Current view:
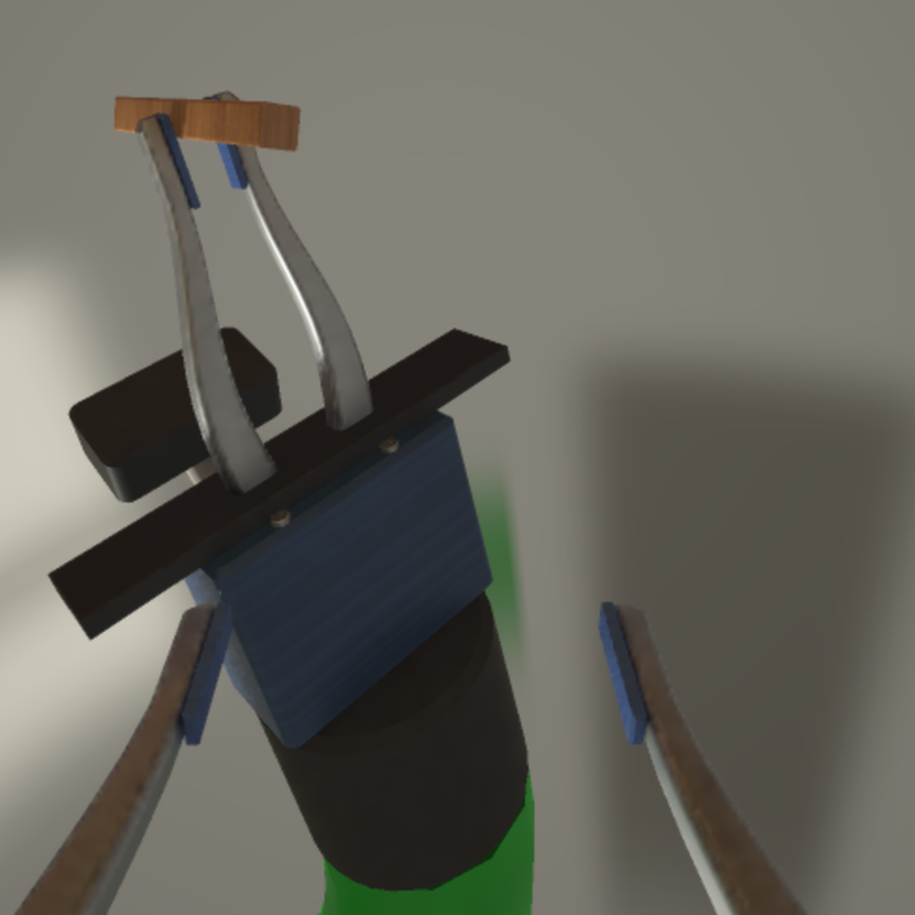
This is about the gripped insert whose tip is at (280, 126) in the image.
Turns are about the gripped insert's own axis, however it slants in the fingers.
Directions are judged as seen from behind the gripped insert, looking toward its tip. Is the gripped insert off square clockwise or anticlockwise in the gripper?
anticlockwise
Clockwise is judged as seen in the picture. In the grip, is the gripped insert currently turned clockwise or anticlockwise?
clockwise
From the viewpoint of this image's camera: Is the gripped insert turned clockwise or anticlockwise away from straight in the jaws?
clockwise
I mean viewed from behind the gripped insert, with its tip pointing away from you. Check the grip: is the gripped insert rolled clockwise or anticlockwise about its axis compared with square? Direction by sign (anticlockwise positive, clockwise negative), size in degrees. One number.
+25
